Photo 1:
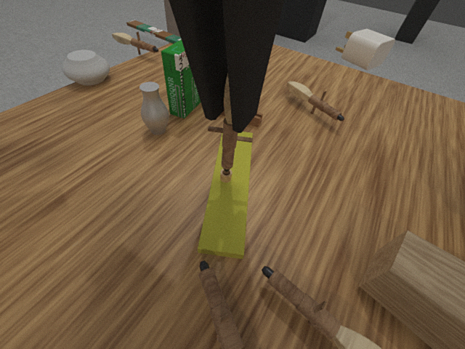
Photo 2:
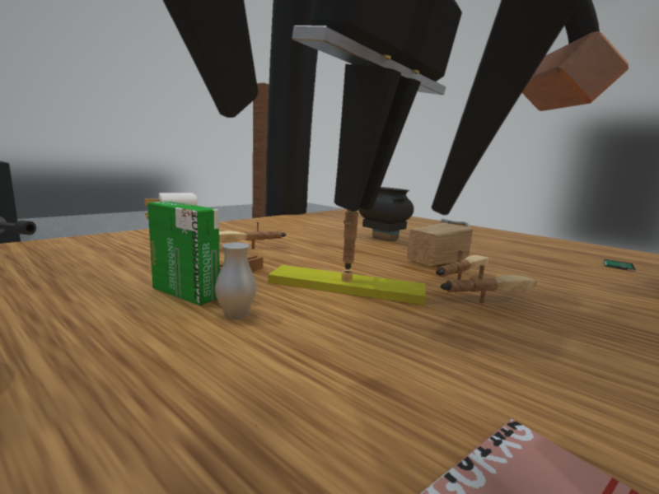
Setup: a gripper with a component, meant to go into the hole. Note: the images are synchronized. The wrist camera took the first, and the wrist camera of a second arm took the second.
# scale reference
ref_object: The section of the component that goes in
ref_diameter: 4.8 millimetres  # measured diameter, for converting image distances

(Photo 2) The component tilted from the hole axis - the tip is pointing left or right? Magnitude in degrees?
0 deg
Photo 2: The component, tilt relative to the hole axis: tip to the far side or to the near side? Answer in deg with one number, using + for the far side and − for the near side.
0
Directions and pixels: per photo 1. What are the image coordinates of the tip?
(226, 170)
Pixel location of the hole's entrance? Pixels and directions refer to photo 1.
(226, 172)
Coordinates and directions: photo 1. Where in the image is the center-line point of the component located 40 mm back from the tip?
(231, 121)
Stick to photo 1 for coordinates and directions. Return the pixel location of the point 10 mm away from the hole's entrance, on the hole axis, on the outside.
(227, 162)
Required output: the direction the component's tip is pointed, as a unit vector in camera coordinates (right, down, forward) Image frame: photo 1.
[-0.07, 0.64, 0.77]
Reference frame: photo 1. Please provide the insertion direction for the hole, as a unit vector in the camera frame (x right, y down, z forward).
[-0.07, 0.64, 0.77]
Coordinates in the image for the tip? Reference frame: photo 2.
(347, 269)
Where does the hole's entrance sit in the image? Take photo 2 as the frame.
(347, 271)
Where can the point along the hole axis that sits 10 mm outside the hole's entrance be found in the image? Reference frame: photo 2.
(348, 258)
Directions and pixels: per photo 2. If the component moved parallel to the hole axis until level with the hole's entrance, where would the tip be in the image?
(347, 271)
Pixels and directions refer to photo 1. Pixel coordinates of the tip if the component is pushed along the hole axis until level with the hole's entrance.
(226, 172)
